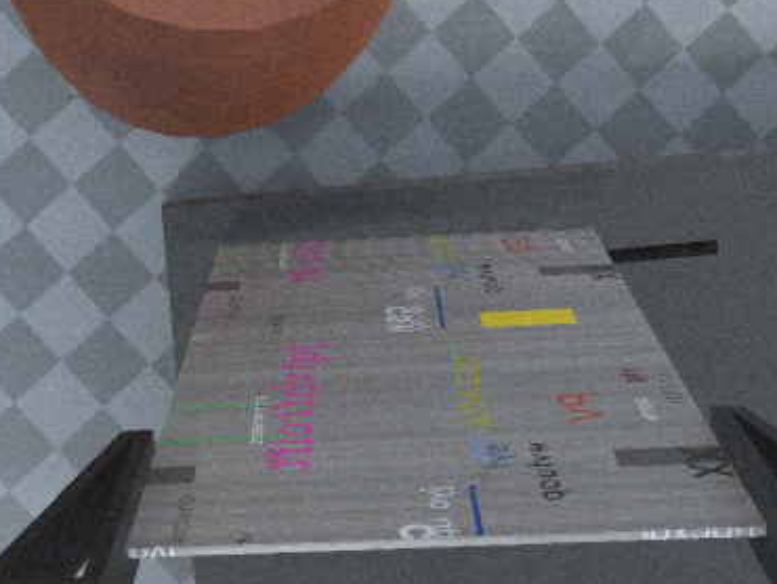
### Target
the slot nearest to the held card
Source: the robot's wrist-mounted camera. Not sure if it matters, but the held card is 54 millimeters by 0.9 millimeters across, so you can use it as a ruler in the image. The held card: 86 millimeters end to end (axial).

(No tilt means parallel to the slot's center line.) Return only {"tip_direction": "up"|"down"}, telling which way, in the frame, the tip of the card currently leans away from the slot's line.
{"tip_direction": "up"}
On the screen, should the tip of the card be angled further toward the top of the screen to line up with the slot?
No
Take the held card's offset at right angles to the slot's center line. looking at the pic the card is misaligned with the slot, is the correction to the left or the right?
to the right
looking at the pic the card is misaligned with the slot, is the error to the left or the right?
to the left
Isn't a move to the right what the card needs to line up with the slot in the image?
Yes
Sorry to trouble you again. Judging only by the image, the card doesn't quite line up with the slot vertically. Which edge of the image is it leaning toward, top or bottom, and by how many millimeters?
Top, 4 mm
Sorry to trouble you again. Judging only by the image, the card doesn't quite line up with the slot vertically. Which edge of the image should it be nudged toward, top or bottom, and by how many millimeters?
Bottom, 4 mm
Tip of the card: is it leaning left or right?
Right.
